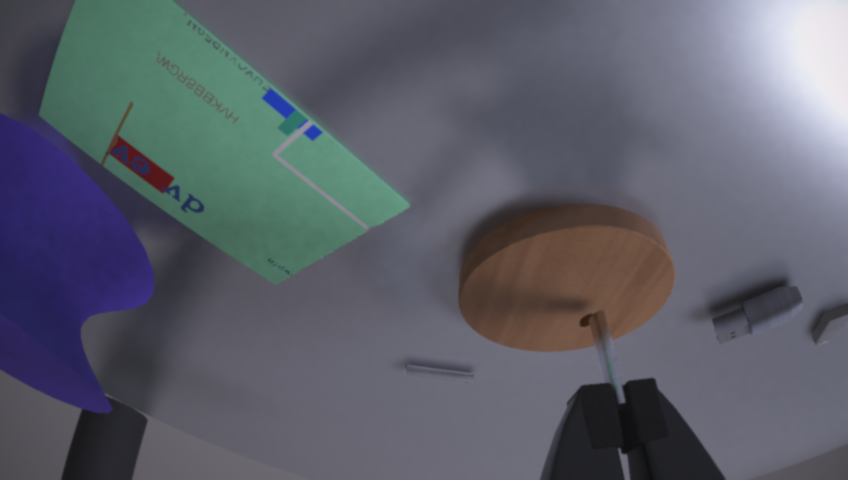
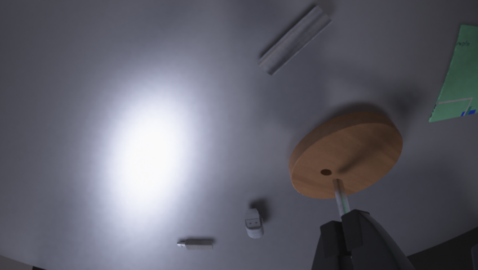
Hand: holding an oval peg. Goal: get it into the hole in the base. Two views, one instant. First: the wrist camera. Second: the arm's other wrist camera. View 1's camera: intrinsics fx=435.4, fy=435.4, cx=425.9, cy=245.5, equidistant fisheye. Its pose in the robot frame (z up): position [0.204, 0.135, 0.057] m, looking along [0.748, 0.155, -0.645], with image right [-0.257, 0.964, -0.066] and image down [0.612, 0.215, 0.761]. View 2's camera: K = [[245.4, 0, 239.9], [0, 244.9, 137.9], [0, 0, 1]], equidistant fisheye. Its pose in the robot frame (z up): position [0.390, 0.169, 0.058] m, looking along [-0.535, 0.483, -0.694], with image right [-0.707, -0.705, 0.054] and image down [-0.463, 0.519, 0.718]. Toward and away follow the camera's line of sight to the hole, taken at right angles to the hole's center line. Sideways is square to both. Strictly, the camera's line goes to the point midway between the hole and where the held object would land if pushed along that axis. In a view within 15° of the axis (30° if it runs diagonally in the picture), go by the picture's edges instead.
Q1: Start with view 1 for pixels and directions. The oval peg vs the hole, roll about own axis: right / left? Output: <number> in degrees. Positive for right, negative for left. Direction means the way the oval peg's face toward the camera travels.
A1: -3
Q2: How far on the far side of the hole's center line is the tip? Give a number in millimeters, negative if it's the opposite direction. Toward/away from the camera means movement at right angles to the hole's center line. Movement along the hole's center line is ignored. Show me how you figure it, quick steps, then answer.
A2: View 1: tip at (596, 317), hole at (587, 320)
View 2: tip at (337, 181), hole at (326, 172)
Let g be the gap along the axis, d the offset away from view 1's camera, and s the offset to the right in view 1
s ≈ 2.9 mm
In view 1 it looks -0.4 mm out along the axis: 0.87 g + 0.49 d - 0.01 s = -0.4
In view 2 it looks 3.9 mm across the axis (right is positive): -0.84 d - 0.55 s = 3.9
Solving: g = 3.3 mm, d = -6.5 mm
Answer: -6.5
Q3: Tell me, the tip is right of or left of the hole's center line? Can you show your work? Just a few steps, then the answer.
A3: Tip at (596, 317), hole at (587, 320)
Gap along the axis ≈ 3.3 mm
Pushed straight in, it lands at (595, 307)
Its miss has a component of 10.0 px right
Scale that way ≈ 3.5 px/mm
Offset = 10.0 / 3.5 = 2.9 mm
Answer: Right
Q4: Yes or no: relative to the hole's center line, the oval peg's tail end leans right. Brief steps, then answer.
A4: Tip at (596, 317)
20 mm back along its center line: (613, 385)
If it were straight, that would be at (607, 385)
The difference has a component of 5.7 px right
At about 3.96 px/mm, that's 5.7 / 3.96 = 1.4 mm
Its tail end leans asin(1.4 / 20) = 4° that way, so its tip points left
Answer: Yes
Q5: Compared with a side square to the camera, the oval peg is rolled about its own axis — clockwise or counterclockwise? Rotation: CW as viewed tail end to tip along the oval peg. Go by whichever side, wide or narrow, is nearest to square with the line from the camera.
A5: Clockwise
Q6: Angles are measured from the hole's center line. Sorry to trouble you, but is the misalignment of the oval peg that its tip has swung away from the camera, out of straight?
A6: No
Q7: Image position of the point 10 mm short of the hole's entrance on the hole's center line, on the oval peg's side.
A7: (591, 351)
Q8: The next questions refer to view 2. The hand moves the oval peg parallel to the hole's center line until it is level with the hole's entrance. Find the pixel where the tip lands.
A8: (335, 175)
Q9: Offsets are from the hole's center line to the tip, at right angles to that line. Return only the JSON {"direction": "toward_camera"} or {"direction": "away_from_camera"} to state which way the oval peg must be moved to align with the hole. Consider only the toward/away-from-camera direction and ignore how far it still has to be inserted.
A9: {"direction": "toward_camera"}
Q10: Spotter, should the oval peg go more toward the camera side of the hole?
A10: Yes
